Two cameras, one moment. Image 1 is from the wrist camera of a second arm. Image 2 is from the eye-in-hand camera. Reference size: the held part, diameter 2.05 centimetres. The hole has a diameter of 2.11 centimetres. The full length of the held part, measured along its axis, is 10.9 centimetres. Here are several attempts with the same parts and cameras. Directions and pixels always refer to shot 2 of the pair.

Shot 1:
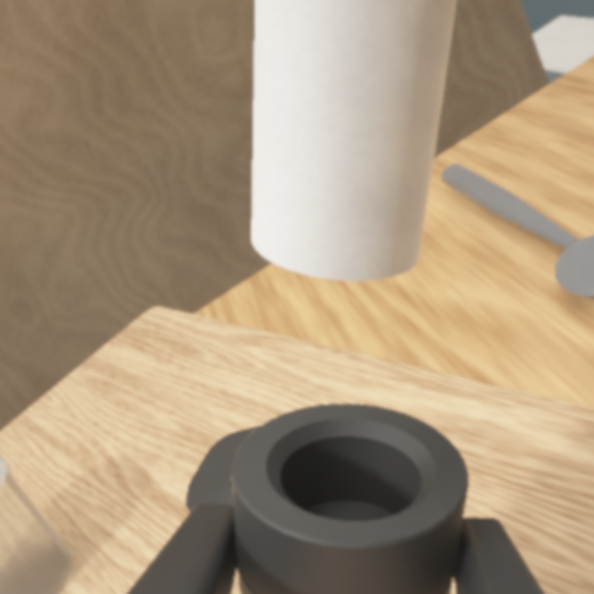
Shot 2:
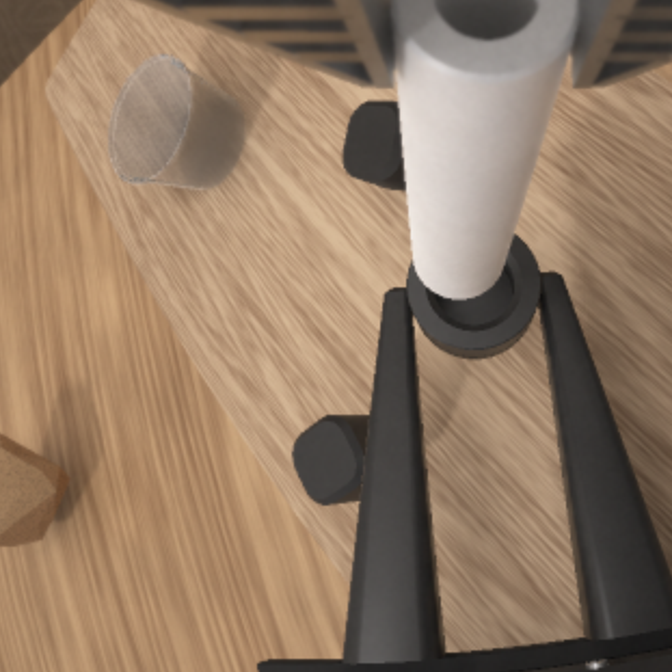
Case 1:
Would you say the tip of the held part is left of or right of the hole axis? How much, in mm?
Left, 3.2 mm
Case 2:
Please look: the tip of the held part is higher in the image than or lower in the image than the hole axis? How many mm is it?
Higher, 0.1 mm
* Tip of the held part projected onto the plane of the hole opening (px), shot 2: [461, 283]
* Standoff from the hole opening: 33.1 mm

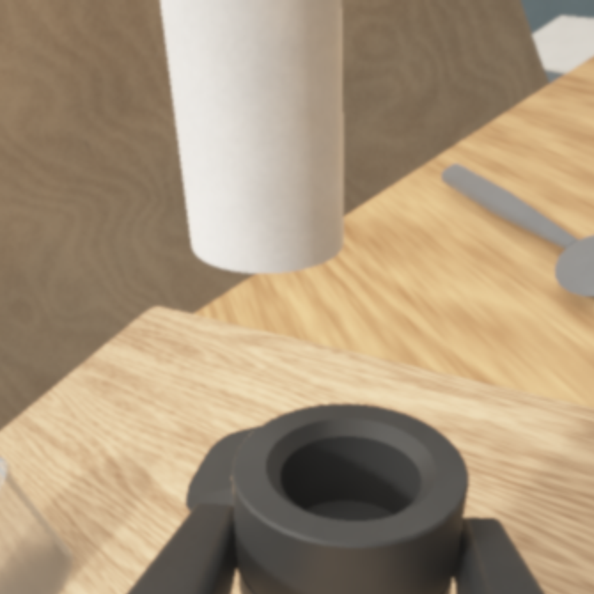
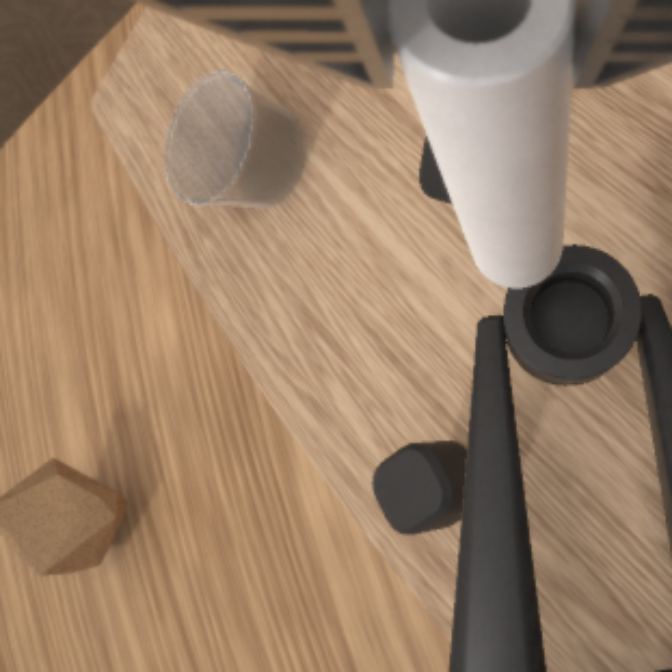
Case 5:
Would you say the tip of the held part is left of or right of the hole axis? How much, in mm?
Left, 14.1 mm
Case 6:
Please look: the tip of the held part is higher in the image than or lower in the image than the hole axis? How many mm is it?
Higher, 11.2 mm
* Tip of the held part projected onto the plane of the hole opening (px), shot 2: [516, 269]
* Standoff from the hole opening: 27.8 mm
